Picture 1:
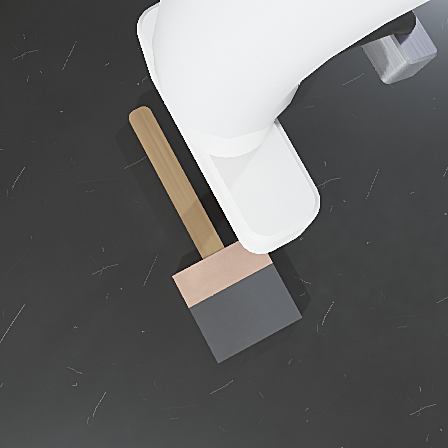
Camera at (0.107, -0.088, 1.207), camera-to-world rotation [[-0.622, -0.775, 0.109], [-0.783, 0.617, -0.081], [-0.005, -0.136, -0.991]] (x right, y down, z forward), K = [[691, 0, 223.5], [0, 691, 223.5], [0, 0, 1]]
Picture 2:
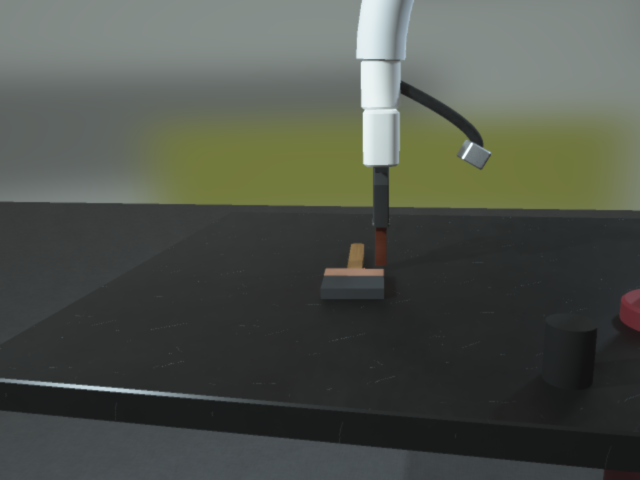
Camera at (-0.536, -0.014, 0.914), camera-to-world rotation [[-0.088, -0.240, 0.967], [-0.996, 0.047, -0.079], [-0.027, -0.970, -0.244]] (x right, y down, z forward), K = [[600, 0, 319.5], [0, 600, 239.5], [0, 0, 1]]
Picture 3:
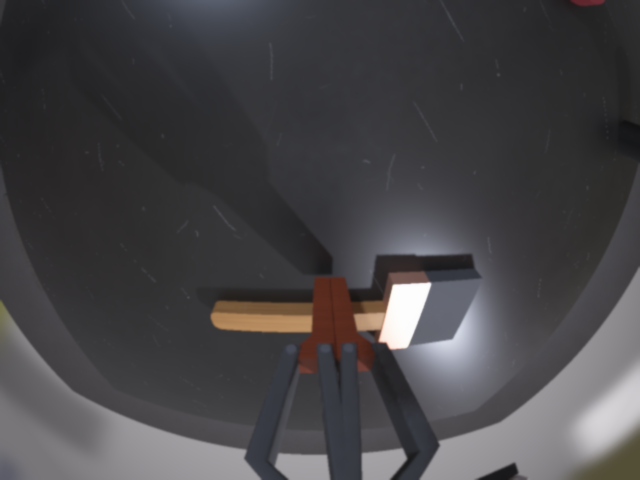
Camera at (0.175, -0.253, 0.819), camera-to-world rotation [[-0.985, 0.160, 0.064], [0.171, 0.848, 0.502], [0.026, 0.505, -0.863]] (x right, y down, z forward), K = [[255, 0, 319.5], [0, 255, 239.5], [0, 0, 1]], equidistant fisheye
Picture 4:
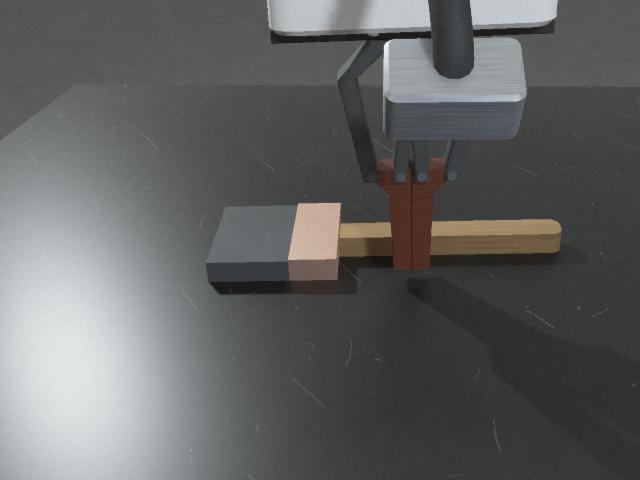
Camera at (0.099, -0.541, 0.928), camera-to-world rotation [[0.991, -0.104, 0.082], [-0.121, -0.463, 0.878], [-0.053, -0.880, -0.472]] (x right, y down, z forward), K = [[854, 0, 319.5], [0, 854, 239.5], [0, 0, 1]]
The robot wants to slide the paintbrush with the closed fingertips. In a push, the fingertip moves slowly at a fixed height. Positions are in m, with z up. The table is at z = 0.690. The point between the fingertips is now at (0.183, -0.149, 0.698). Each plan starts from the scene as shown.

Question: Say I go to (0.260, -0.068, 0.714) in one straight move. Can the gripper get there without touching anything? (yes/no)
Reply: no

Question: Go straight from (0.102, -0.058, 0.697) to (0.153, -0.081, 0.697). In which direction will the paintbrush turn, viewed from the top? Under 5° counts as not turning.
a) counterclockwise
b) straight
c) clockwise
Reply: b

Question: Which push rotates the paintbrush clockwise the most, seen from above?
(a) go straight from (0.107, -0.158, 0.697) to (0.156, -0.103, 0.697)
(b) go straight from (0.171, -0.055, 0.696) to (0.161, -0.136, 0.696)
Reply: (b)
